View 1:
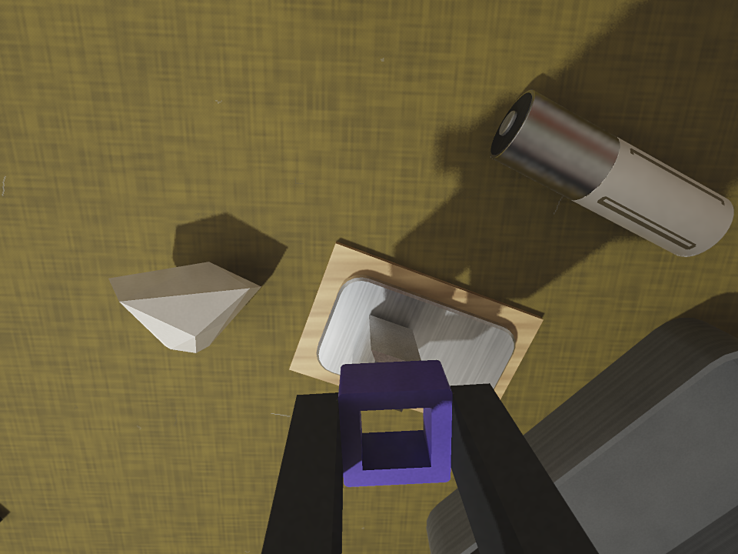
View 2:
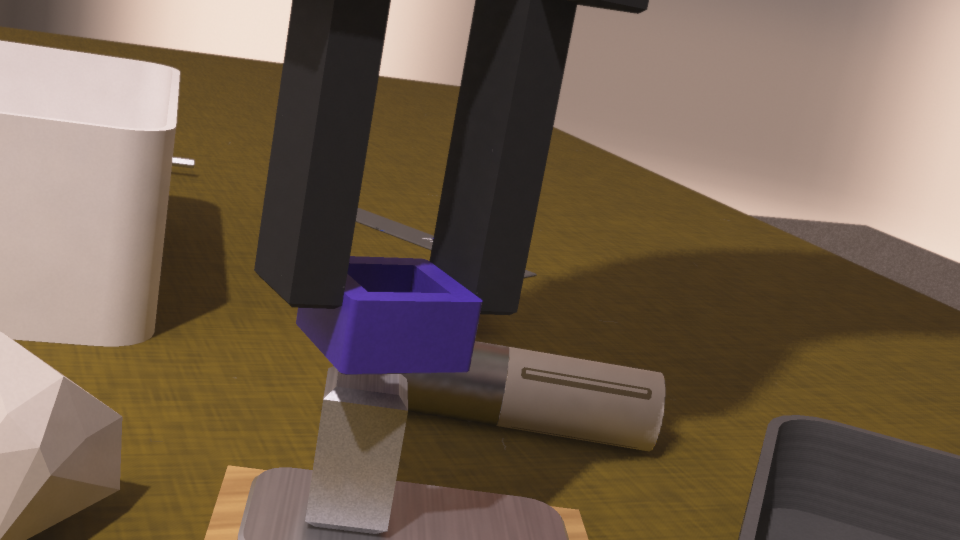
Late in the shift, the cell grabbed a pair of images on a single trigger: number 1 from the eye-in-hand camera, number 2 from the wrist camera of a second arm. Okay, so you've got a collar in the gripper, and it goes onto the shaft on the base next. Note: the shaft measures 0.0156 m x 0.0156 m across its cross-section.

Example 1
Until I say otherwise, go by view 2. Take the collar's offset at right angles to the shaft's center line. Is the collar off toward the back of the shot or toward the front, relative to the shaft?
Toward the front
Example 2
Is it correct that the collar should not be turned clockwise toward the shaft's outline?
No
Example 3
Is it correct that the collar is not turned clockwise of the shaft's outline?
Yes
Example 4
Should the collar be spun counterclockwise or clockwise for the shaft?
Clockwise
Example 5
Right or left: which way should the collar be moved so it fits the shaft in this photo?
left
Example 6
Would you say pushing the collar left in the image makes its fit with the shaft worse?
No
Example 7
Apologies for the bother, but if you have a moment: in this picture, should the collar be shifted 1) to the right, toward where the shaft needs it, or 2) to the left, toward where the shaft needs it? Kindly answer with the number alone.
2
